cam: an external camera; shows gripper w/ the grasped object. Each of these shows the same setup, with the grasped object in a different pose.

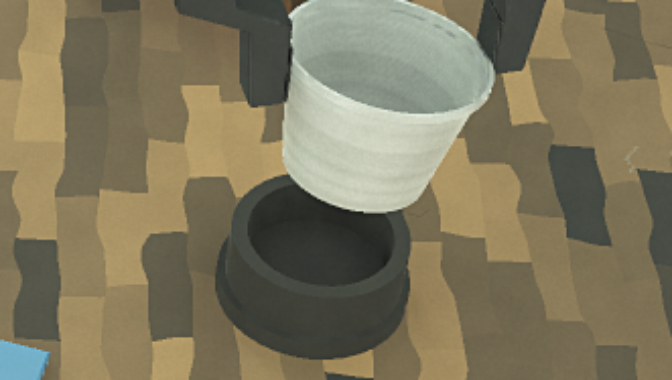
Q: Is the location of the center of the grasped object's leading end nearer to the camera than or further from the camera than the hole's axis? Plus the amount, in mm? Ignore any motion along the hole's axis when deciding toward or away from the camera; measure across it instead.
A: nearer, 8.6 mm
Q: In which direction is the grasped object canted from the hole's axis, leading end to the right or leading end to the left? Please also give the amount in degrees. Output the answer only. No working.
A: left, 4.6°
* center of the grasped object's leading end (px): (353, 167)
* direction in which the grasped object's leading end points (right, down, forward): [-0.15, 0.76, 0.64]

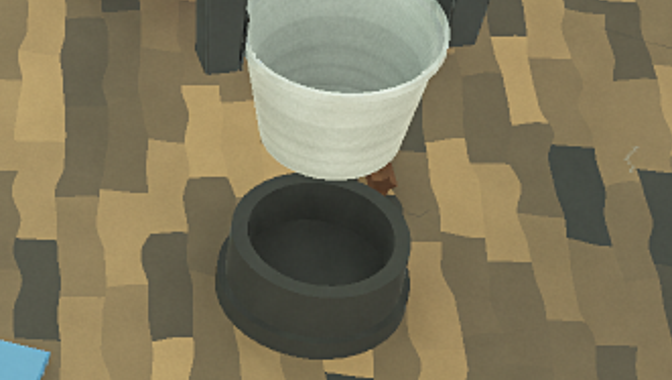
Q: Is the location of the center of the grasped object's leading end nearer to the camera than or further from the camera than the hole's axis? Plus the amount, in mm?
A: further, 6.0 mm
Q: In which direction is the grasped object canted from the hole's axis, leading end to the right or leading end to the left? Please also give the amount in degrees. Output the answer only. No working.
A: right, 2.7°
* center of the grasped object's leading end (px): (330, 131)
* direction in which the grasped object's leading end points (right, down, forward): [0.01, 0.69, 0.73]
